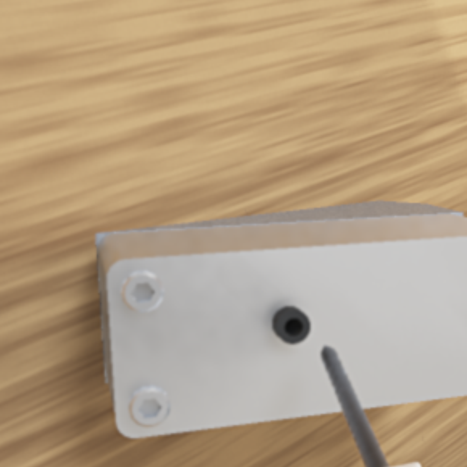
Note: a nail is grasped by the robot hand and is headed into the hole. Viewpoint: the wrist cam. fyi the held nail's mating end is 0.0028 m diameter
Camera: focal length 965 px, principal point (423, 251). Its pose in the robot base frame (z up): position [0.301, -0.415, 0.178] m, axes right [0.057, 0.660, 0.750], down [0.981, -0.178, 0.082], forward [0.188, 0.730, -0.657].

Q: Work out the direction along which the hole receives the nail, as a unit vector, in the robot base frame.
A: [0.03, 0.47, -0.88]
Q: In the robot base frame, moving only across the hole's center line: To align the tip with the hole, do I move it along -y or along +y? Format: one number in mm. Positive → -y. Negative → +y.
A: 3.1
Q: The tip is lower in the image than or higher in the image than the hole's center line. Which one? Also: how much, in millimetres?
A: 2.1 mm lower
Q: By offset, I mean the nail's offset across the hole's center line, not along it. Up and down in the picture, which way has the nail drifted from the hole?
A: Down
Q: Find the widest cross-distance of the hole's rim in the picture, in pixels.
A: 20
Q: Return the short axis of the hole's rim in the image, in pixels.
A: 18
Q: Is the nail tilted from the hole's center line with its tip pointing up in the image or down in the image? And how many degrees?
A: 7° up
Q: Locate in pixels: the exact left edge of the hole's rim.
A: (284, 327)
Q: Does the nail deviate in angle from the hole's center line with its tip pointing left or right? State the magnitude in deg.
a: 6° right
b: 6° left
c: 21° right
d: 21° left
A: a
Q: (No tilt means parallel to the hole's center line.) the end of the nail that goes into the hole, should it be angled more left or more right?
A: left
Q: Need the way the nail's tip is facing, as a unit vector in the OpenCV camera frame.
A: [-0.25, -0.25, 0.94]
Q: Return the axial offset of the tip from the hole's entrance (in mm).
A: 7.0
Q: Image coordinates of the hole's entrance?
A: (293, 327)
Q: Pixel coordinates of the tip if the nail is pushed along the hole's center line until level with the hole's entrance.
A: (314, 337)
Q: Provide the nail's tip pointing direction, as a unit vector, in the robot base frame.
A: [-0.08, 0.57, -0.82]
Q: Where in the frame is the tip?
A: (324, 346)
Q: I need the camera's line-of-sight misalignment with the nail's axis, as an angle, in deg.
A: 22
